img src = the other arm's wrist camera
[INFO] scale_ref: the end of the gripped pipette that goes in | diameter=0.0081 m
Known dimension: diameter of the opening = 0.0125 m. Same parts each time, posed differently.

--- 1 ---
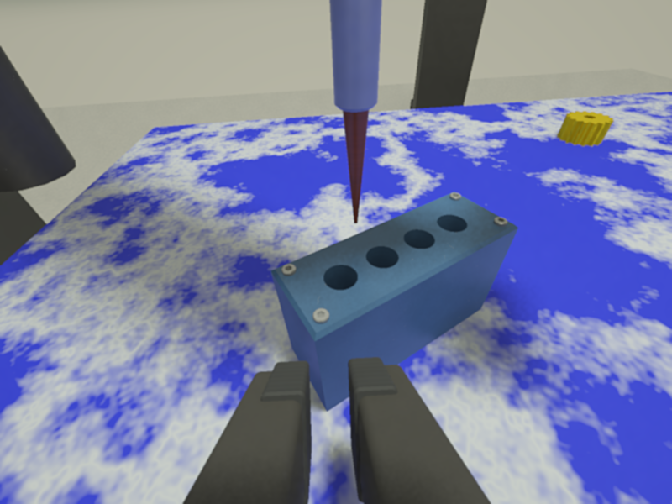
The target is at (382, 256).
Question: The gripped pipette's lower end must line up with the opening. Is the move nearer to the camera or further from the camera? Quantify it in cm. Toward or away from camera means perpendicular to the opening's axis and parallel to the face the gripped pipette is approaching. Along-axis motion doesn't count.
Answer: 0.89 cm nearer

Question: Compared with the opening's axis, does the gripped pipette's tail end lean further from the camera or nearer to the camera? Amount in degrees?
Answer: 0 degrees

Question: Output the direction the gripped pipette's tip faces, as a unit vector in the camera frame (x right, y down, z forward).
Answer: [0.04, 0.74, 0.67]

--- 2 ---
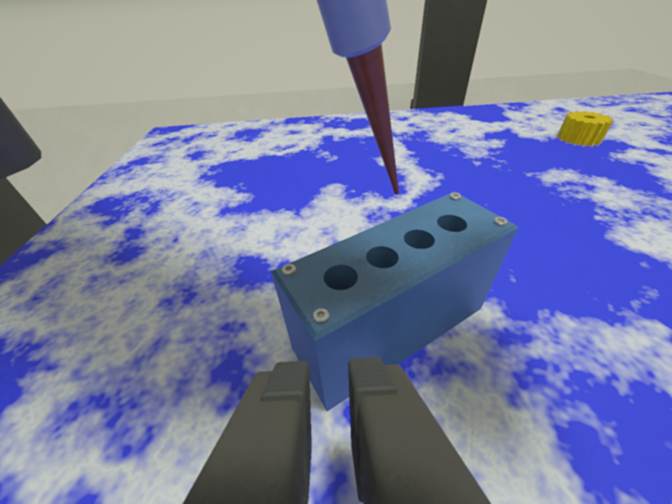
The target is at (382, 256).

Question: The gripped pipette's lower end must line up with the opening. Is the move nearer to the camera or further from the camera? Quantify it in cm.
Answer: 0.08 cm further

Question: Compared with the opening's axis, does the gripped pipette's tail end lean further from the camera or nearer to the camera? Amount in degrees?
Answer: 12 degrees nearer

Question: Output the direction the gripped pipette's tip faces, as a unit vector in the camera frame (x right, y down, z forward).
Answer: [0.32, 0.59, 0.74]

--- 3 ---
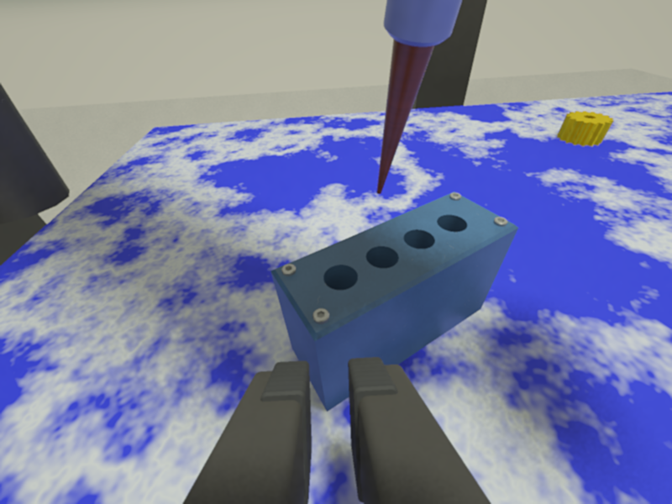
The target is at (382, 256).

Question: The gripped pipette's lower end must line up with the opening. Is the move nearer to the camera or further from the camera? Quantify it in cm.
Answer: 0.33 cm further

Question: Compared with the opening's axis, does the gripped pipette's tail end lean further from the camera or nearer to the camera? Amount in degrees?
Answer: 15 degrees nearer

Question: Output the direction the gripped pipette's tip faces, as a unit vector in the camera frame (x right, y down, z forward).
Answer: [-0.04, 0.54, 0.84]

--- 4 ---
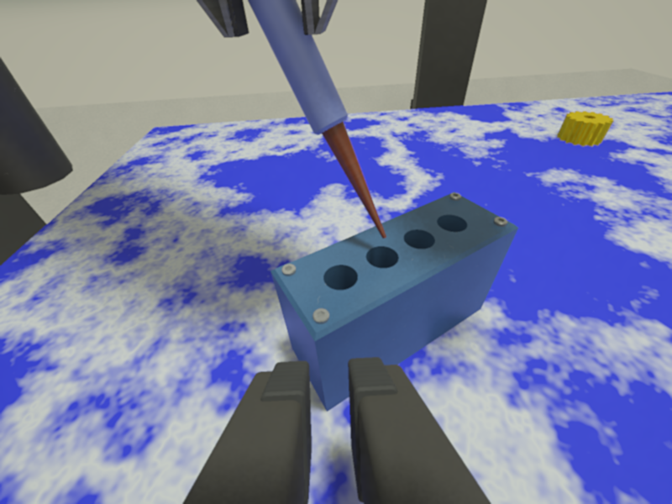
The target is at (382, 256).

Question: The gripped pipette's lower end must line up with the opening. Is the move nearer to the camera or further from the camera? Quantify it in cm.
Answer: 0.24 cm nearer

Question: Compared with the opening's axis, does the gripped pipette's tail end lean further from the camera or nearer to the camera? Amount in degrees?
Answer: 17 degrees further

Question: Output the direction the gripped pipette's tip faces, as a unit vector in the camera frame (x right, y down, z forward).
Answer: [0.45, 0.84, 0.30]

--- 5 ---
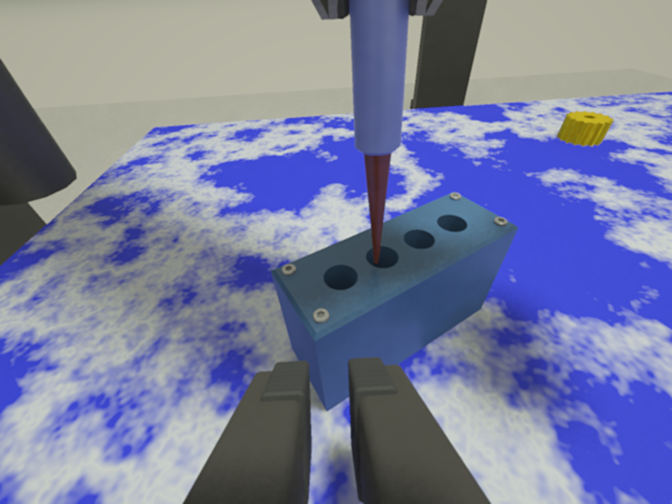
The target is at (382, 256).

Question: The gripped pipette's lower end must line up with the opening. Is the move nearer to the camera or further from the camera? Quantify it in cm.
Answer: 0.51 cm further

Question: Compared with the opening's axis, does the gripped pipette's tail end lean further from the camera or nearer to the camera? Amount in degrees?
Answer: 2 degrees further

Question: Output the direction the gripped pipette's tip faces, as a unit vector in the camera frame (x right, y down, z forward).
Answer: [0.08, 0.77, 0.64]

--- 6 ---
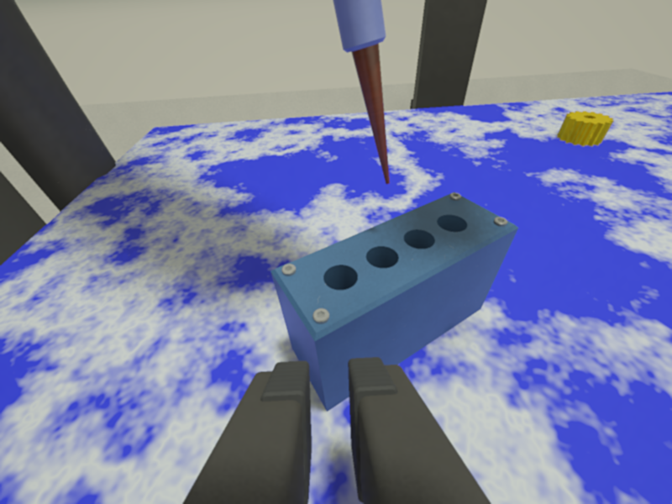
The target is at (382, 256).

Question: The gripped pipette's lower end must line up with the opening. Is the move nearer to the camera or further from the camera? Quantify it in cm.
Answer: 1.44 cm nearer

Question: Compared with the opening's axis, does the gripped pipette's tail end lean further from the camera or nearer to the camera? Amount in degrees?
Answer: 6 degrees further

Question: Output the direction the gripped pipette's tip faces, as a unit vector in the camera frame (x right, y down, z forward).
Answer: [0.25, 0.80, 0.54]

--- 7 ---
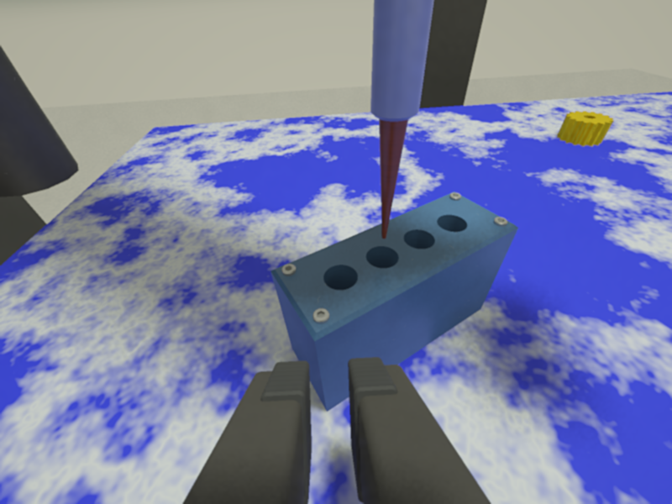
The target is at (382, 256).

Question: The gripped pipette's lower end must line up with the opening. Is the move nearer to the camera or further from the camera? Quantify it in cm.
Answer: 0.00 cm

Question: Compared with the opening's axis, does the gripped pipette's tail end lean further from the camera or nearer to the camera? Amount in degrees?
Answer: 0 degrees

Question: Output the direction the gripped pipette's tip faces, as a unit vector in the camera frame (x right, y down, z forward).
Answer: [0.04, 0.74, 0.67]

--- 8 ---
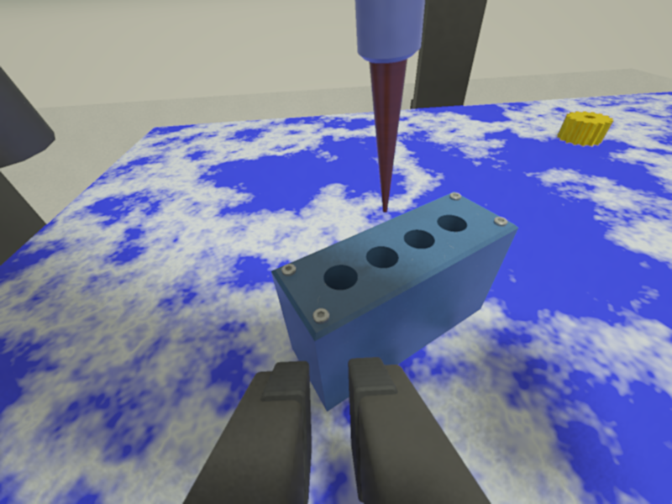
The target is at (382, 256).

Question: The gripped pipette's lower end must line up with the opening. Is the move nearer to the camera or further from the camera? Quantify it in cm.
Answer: 0.62 cm further

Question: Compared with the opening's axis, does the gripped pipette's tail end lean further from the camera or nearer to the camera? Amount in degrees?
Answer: 7 degrees nearer

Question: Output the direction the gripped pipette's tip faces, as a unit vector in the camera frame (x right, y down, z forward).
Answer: [0.11, 0.66, 0.74]
